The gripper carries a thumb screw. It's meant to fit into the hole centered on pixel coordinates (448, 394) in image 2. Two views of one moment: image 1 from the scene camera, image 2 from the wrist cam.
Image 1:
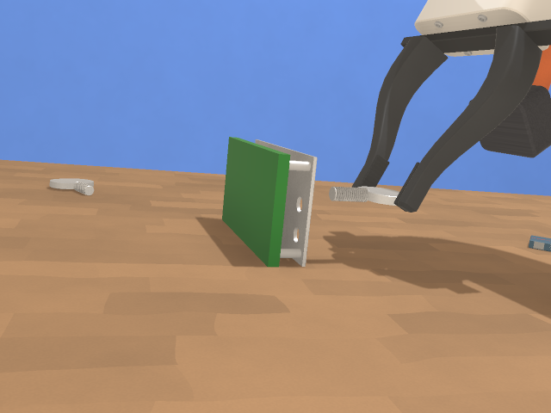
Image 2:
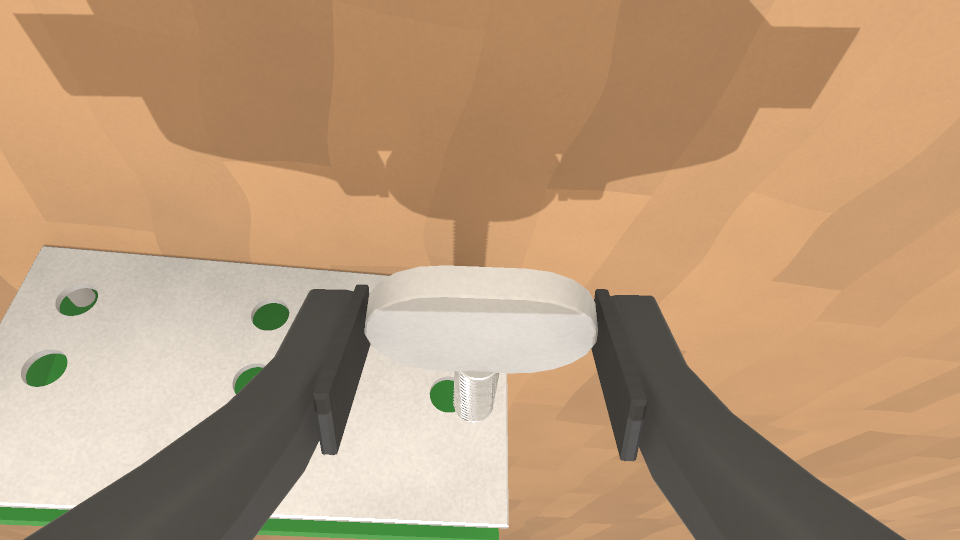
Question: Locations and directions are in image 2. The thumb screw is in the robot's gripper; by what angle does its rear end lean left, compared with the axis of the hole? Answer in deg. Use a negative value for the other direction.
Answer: 5
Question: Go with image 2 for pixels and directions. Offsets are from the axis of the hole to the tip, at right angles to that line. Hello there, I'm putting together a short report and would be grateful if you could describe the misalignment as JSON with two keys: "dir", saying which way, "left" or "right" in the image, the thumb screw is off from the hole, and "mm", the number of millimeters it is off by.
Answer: {"dir": "right", "mm": 5.6}
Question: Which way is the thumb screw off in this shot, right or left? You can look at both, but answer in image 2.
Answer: It's off to the right.
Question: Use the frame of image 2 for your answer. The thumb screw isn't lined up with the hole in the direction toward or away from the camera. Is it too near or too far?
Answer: Too near
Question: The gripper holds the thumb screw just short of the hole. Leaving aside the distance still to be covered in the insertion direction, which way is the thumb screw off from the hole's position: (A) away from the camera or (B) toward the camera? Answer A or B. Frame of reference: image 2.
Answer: B
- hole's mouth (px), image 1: [302, 204]
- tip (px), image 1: [332, 193]
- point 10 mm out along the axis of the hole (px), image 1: [320, 205]
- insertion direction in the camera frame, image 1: [-0.95, -0.05, -0.31]
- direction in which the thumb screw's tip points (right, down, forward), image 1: [-0.92, -0.03, -0.39]
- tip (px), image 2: [473, 403]
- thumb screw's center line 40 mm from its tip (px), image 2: [483, 298]
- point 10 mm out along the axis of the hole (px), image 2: [452, 376]
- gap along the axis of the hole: 14.4 mm
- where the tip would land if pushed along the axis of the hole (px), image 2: [465, 427]
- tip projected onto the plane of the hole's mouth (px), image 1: [307, 192]
